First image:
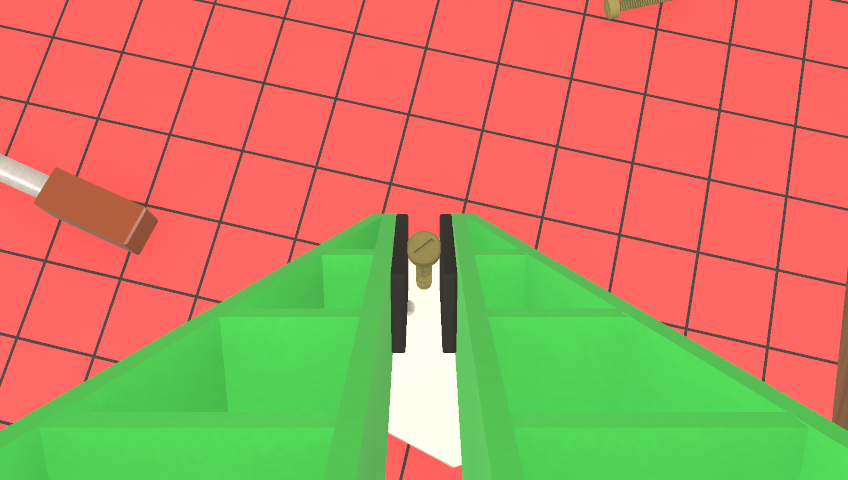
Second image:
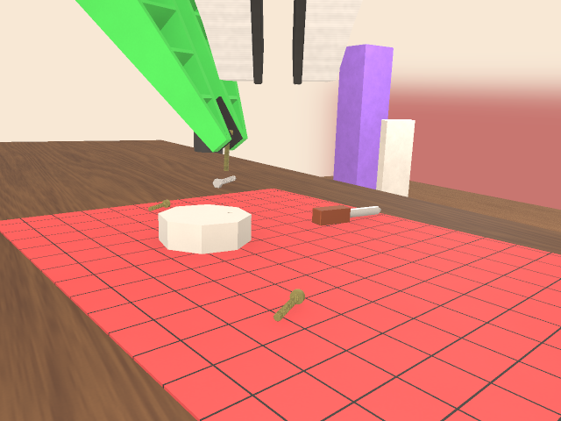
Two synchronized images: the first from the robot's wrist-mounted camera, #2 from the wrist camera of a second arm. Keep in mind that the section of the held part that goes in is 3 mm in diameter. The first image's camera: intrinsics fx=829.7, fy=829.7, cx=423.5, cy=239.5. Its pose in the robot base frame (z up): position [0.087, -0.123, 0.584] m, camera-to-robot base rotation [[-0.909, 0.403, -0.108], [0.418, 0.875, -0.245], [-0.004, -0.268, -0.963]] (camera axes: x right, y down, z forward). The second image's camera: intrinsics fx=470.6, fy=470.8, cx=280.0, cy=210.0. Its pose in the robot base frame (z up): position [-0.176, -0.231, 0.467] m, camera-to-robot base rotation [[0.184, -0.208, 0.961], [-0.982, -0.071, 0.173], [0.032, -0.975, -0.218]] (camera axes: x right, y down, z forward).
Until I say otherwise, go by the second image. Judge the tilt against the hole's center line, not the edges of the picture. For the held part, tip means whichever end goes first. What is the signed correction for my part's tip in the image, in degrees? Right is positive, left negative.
2°
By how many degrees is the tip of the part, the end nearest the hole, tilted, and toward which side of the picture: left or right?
2° to the left
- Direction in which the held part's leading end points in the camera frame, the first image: [0.00, 0.31, 0.95]
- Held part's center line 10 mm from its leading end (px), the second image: (226, 152)
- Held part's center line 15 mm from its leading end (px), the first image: (423, 259)
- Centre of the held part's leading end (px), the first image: (423, 282)
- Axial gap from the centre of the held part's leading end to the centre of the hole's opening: 24.5 mm
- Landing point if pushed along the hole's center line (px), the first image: (424, 307)
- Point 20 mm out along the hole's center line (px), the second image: (230, 177)
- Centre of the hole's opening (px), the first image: (406, 307)
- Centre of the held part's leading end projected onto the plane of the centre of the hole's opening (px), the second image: (225, 213)
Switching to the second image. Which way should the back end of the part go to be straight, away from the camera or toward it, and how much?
Away from the camera, 2 degrees.
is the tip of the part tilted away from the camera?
yes
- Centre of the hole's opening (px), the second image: (230, 212)
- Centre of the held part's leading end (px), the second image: (226, 170)
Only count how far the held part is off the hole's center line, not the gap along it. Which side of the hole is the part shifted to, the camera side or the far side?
The camera side, 2.9 mm.
